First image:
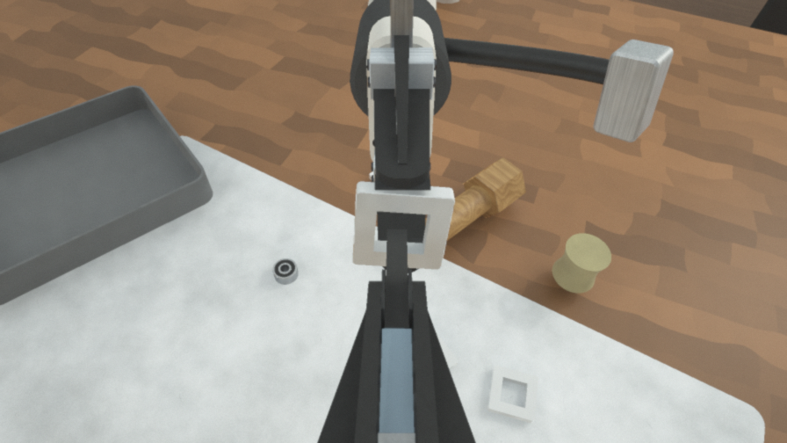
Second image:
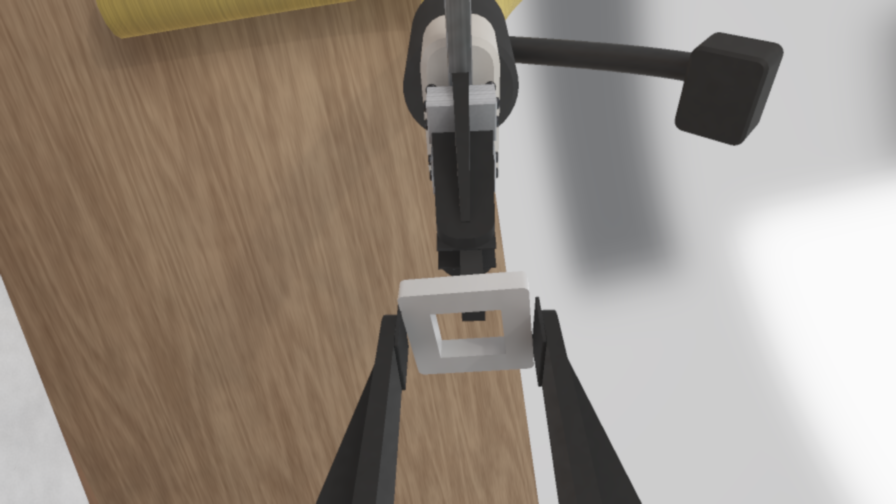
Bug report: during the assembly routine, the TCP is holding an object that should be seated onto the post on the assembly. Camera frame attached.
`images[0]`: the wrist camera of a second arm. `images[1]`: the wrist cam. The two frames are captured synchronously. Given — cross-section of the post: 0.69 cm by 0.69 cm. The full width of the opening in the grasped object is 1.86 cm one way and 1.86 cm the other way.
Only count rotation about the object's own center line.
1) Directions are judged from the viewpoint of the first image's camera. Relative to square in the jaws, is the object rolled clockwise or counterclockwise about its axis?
Clockwise
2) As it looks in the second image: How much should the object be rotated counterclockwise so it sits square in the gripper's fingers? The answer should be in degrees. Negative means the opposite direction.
-5.4
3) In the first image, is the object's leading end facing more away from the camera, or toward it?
Toward
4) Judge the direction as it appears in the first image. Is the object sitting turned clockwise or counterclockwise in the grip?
Clockwise
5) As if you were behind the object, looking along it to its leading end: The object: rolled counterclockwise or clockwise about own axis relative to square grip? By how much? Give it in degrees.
Counterclockwise, 5.4°
